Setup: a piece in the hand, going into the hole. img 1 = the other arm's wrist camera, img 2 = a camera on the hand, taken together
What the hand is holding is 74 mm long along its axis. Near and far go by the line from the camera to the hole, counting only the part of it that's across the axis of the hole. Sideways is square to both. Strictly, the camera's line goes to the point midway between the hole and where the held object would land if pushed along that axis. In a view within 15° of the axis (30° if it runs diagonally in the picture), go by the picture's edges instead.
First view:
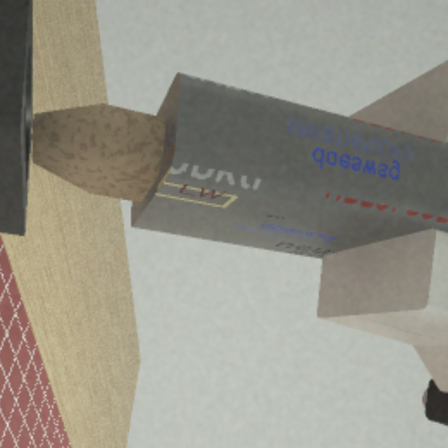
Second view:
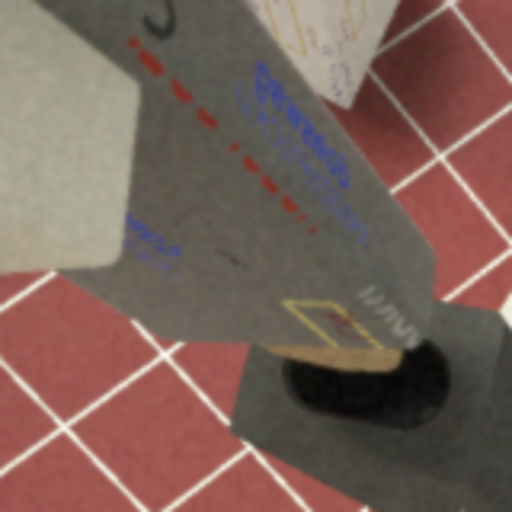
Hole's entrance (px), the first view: [28, 120]
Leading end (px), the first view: [33, 139]
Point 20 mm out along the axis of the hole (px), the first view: [201, 157]
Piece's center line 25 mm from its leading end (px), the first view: [243, 182]
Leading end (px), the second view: [364, 353]
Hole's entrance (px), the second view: [366, 374]
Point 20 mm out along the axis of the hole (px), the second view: [245, 273]
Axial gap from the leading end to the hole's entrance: 1 mm
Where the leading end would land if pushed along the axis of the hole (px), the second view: [367, 356]
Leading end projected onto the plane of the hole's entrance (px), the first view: [27, 138]
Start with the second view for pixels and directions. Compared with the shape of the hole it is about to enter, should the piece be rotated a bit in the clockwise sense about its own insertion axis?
Yes
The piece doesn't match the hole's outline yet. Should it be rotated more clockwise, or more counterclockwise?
It should be rotated more clockwise.
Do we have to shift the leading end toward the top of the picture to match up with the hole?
No
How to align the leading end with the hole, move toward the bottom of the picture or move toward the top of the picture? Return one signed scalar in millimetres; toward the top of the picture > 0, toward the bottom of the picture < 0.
-1
